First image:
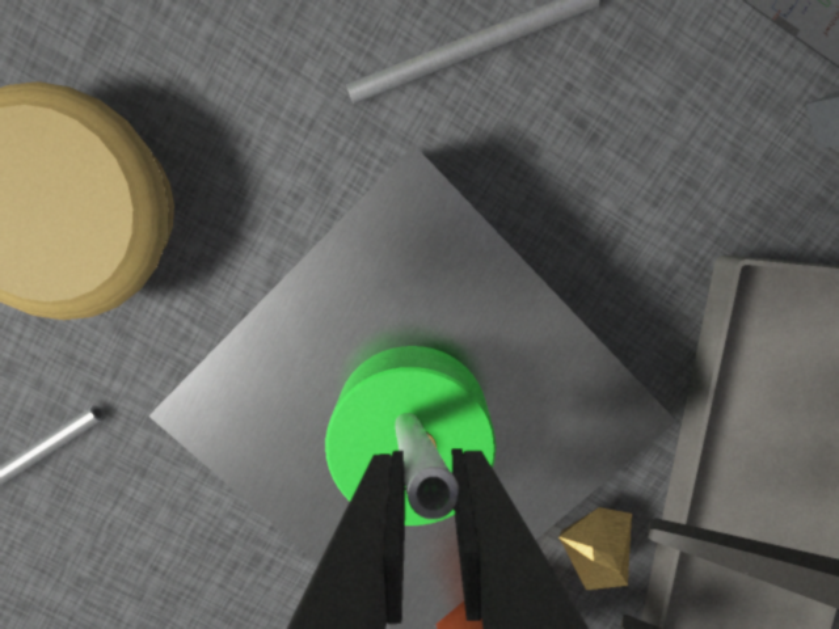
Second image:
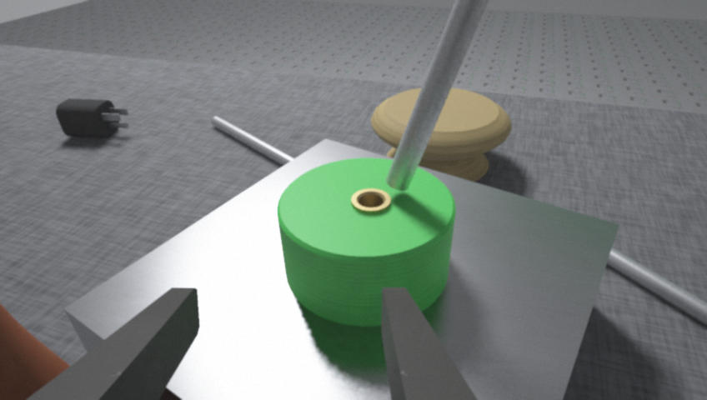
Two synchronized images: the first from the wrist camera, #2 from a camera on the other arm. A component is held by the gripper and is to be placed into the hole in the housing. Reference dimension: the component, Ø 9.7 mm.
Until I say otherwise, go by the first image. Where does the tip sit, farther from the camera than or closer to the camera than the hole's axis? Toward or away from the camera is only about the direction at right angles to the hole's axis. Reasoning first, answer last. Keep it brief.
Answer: The first image: tip at (407, 424), hole at (417, 448)
The second image: tip at (397, 183), hole at (371, 199)
Let g be the gap along the axis, d the offset away from the first image's camera, and s the offset to the right in the first image
s ≈ -4.6 mm
In the first image it looks -9.2 mm out along the axis: 0.43 g + 0.9 d + 0.02 s = -9.2
In the second image it looks 6.2 mm out along the axis: 0.83 g - 0.1 d - 0.55 s = 6.2
Solving: g = 3.0 mm, d = -11.6 mm
So: closer
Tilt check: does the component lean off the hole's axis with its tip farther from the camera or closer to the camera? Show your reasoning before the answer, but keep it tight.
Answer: If it were straight, the component would be seen about 23° from end-on
It's seen about 6° from end-on
Its rear end leans 23 - 6 = 17° closer to the camera, so its tip points farther from the camera
So: farther
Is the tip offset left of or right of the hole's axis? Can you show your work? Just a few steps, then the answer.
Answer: Tip at (407, 424), hole at (417, 448)
Gap along the axis ≈ 3.0 mm
Pushed straight in, it lands at (407, 421)
Its miss has a component of 11.4 px left
Scale that way ≈ 2.47 px/mm
Offset = 11.4 / 2.47 = 4.6 mm
So: left
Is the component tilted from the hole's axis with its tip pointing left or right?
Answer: left
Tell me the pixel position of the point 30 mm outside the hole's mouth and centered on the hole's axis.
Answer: (416, 485)
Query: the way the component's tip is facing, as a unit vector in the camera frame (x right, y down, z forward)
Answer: [-0.06, 0.09, 0.99]
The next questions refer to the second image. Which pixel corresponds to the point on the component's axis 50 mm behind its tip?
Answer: (446, 63)
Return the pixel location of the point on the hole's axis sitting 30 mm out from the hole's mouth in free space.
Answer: (370, 128)
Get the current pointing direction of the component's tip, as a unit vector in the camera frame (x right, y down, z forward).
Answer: [-0.28, 0.79, 0.54]
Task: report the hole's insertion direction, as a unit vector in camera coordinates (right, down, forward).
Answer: [0.02, 0.83, 0.56]
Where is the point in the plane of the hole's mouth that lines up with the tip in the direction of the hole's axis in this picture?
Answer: (396, 189)
